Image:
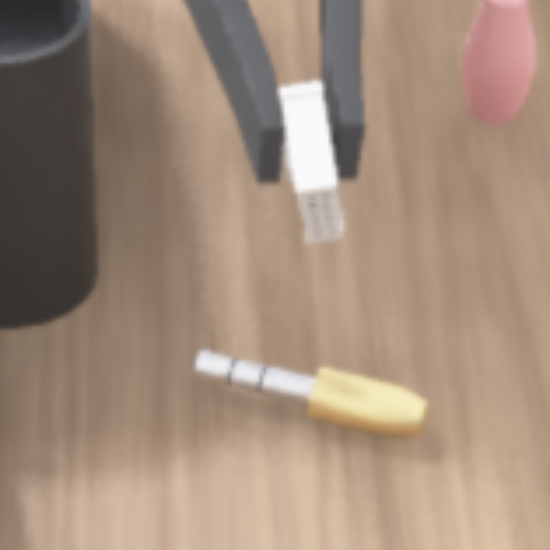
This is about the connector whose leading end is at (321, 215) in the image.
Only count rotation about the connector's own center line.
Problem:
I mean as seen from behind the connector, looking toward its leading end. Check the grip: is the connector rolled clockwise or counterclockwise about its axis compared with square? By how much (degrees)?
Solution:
clockwise, 12°
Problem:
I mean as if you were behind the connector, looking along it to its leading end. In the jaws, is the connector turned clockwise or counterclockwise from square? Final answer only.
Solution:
clockwise
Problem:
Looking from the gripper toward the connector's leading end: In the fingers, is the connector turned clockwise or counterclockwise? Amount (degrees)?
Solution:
clockwise, 12°
